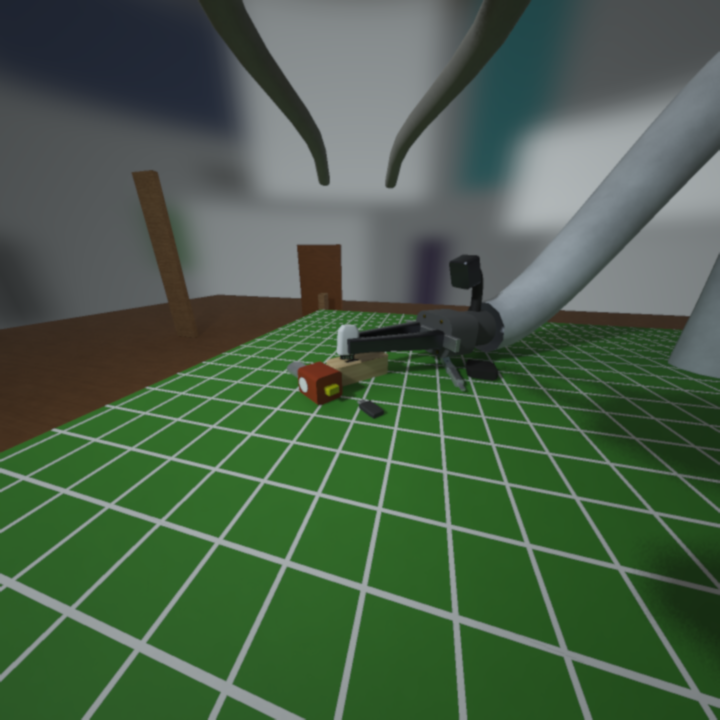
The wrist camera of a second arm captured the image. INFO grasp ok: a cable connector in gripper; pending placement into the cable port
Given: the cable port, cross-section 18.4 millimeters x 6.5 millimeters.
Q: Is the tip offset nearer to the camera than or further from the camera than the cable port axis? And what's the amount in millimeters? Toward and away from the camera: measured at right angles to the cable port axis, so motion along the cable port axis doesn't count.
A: Unclear from this view: somewhere between 6.0 mm nearer and 7.0 mm further. I'd look again from closer, or from another side.

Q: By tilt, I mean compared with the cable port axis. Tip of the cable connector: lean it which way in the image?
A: Right

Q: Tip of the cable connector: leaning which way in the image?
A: Left

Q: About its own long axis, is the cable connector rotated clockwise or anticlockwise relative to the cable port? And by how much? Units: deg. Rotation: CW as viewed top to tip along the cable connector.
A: Can't tell exactly from this view: probably between 14.0° clockwise and 17.0° anticlockwise. I'd look again from closer, or from another side.

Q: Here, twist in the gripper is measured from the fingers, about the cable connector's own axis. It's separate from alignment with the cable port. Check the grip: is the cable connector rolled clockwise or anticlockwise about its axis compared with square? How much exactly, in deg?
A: Can't tell exactly from this view: somewhere between 11.0° clockwise and 20.0° anticlockwise. A closer look or another angle would help.

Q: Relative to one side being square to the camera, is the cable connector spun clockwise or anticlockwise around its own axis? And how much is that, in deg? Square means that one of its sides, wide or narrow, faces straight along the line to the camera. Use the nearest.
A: Can't tell exactly from this view: probably between 2.0° clockwise and 28.0° anticlockwise. A closer look or another angle would help.

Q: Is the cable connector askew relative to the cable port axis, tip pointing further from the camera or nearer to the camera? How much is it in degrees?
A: 5.5° nearer

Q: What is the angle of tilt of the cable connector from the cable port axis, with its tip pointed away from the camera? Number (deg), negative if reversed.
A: -5.5

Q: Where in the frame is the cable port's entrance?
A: (352, 360)

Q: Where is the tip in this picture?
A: (347, 358)

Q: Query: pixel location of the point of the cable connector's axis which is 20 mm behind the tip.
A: (348, 342)

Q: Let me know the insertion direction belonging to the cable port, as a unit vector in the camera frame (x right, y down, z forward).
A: [-0.01, 0.93, 0.38]

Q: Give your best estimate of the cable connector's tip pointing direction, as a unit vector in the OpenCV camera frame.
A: [-0.07, 0.96, 0.28]

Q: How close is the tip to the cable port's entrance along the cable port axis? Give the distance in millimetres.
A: 3.7 mm

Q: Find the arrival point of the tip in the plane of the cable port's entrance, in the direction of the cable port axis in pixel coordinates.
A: (347, 361)

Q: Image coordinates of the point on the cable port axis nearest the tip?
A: (352, 357)
